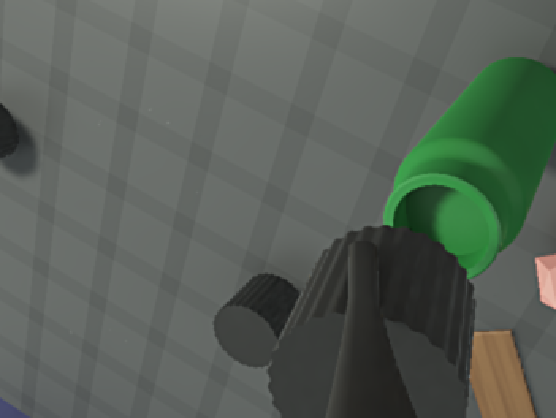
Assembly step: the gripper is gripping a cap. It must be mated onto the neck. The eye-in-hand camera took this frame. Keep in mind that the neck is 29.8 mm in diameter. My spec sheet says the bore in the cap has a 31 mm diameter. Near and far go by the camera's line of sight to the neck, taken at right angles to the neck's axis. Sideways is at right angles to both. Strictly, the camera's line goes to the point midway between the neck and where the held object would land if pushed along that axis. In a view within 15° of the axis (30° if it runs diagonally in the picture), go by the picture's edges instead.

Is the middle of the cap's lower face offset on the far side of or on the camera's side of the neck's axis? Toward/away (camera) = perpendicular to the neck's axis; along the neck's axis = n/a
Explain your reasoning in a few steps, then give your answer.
Leading end at [391, 298], neck at [439, 230]
Gap along the axis ≈ 28.8 mm
Pushed straight on, it lands at [430, 235]
Its miss has a component of 9.0 px away from the camera
Scale that way ≈ 3.43 px/mm
Offset = 9.0 / 3.43 = 2.6 mm
Final answer: Far side

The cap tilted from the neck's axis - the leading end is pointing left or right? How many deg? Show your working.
Leading end at [391, 298]
10 mm back along its center line: [383, 327]
If it were straight, that would be at [374, 325]
The difference has a component of 8.7 px right
At about 5.1 px/mm, that's 8.7 / 5.1 = 1.7 mm
Its rear end leans asin(1.7 / 10) = 10° that way, so its leading end points left
Final answer: 10° left
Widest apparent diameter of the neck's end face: 118 px
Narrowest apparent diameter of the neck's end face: 98 px
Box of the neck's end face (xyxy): [385, 176, 498, 280]
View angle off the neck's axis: 32°
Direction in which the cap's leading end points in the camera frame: [0.21, -0.42, 0.88]
